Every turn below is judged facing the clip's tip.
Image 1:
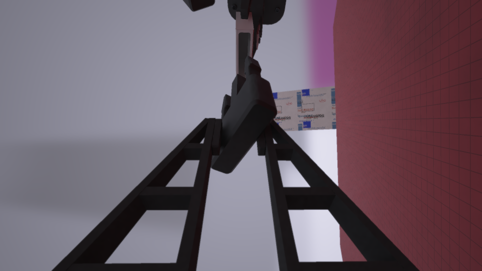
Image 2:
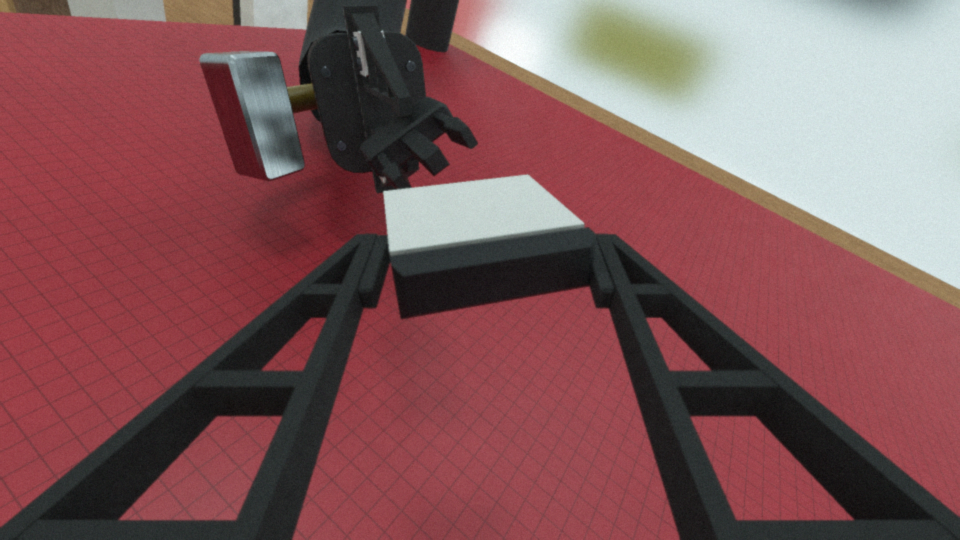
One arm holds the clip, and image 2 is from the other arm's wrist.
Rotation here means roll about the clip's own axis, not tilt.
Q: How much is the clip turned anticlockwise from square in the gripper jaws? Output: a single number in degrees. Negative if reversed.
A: 28.4
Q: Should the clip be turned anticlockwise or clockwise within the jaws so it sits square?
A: Clockwise
